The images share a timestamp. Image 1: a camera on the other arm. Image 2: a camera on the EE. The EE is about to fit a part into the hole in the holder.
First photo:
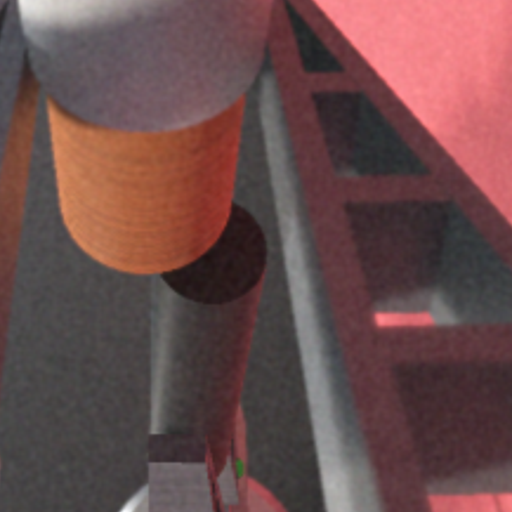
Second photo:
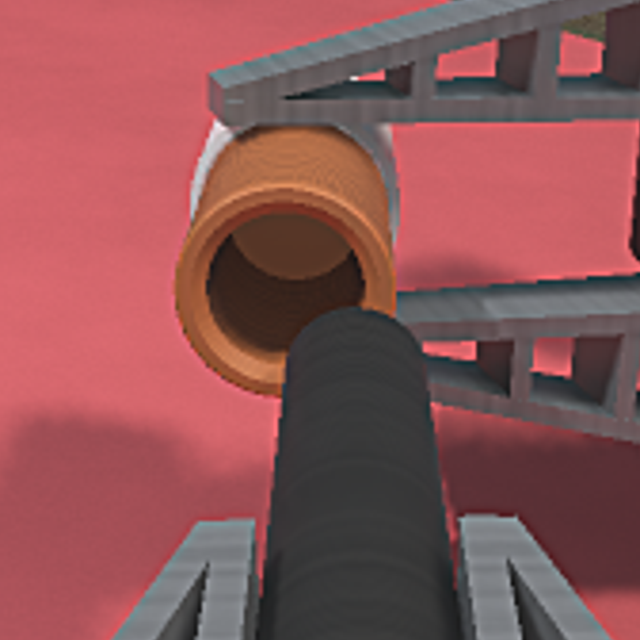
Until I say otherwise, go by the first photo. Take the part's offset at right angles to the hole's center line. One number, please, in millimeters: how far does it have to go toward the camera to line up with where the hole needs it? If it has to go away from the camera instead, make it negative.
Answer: -6.7 mm
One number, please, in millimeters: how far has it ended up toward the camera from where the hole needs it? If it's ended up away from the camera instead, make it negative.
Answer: +6.7 mm
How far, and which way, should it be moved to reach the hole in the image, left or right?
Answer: 8.6 mm left
